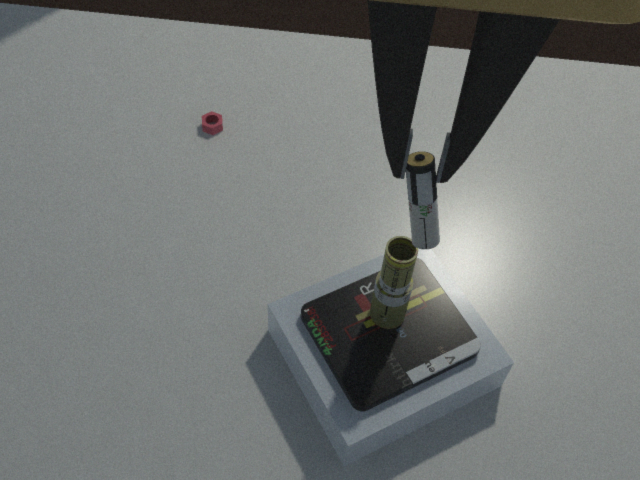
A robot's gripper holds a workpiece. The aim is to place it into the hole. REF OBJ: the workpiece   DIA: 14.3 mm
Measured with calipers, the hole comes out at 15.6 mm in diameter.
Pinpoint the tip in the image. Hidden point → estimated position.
(426, 241)
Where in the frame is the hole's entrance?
(402, 249)
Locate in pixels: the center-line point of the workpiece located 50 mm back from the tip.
(419, 158)
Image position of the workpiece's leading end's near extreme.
(423, 250)
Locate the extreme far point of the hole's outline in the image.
(404, 238)
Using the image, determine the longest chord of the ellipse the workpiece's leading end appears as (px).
28 px
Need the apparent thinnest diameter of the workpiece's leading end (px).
17 px
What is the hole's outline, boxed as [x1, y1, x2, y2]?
[388, 237, 415, 260]
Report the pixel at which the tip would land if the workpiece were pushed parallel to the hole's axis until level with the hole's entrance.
(417, 272)
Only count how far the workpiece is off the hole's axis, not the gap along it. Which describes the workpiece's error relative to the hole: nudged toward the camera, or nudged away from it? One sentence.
It's nudged toward the camera.
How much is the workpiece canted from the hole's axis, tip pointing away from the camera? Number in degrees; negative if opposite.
-14.3
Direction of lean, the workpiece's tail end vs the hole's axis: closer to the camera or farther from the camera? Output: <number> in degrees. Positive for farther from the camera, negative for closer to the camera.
14.3
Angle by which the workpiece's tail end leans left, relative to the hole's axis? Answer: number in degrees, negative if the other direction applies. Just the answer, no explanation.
14.6
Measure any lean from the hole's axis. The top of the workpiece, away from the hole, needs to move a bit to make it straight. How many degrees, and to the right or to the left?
14.6° to the right
